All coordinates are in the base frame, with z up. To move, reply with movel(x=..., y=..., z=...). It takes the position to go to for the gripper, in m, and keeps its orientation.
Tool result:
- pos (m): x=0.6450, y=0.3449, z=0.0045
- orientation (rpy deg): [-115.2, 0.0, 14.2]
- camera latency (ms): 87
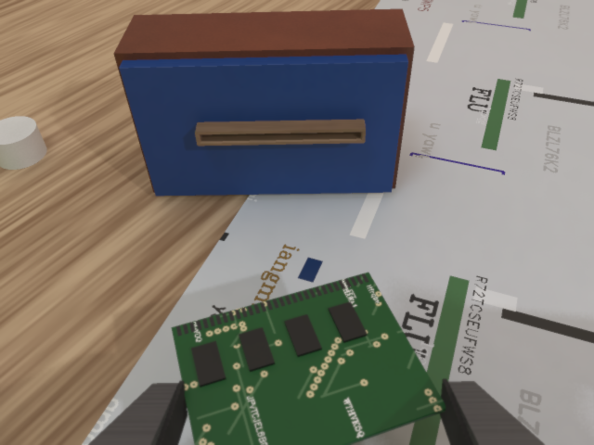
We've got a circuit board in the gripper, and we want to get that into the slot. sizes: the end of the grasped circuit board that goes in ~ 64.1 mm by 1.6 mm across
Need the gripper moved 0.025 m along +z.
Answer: movel(x=0.6450, y=0.3449, z=0.0295)
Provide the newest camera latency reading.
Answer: 87 ms
